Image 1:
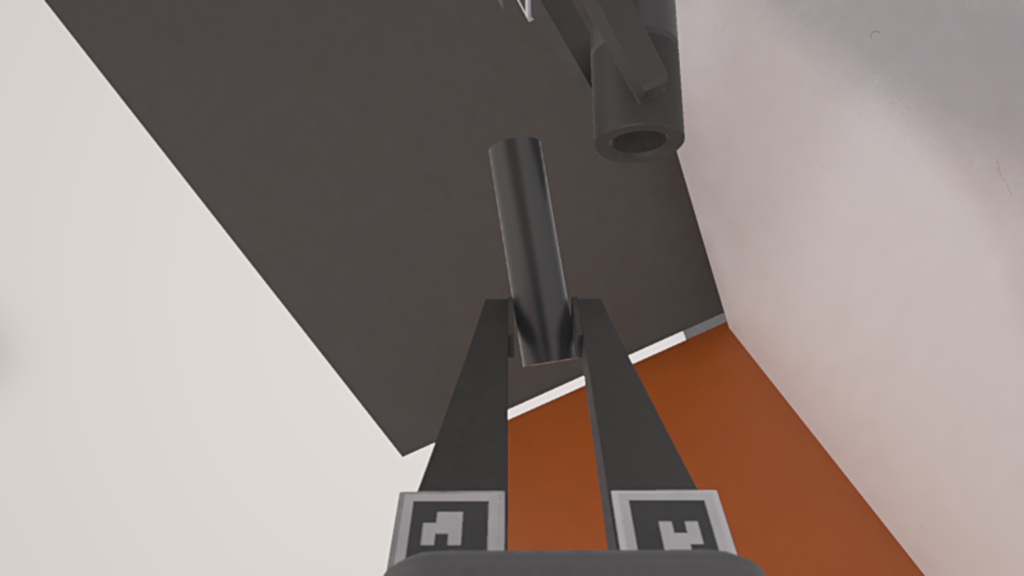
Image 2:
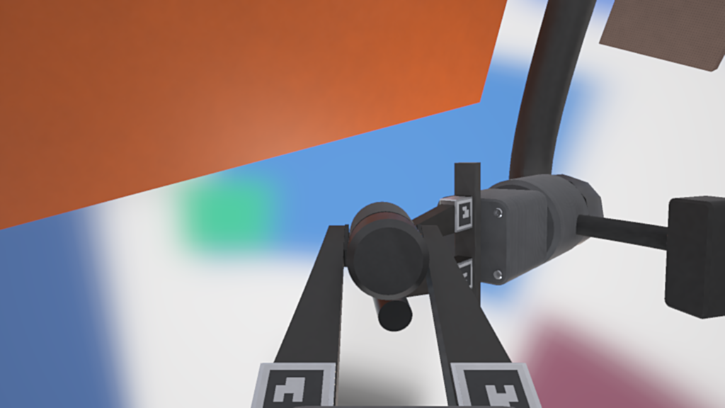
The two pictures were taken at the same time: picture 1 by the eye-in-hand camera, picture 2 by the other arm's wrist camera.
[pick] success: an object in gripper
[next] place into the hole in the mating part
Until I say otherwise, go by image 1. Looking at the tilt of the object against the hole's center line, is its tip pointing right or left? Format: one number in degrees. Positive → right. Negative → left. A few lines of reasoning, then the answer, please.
Tip at (514, 147)
50 mm back along its center line: (548, 350)
If it were straight, that would be at (515, 351)
The difference has a component of 30.7 px right
At about 4.34 px/mm, that's 30.7 / 4.34 = 7.1 mm
Its back end leans asin(7.1 / 50) = 8° that way, so its tip points left
=> -8
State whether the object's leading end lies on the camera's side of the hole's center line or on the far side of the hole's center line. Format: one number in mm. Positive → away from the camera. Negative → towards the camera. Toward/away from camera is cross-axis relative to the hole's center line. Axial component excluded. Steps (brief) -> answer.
Tip at (514, 147), hole at (639, 144)
Gap along the axis ≈ 2.4 mm
Pushed straight in, it lands at (514, 138)
Its miss has a component of 13.4 px towards the camera
Scale that way ≈ 1.79 px/mm
Offset = 13.4 / 1.79 = 7.5 mm
=> -7.5
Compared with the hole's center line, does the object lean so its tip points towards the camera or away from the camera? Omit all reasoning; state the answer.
Towards
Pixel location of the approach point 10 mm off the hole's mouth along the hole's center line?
(641, 182)
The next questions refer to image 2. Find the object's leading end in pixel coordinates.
(395, 316)
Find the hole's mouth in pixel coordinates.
(381, 233)
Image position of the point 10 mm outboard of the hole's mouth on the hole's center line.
(380, 228)
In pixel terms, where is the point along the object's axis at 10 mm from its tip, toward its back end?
(391, 303)
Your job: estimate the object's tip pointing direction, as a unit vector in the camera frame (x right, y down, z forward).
[0.10, 0.28, -0.96]
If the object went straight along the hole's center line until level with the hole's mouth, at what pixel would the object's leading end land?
(395, 318)
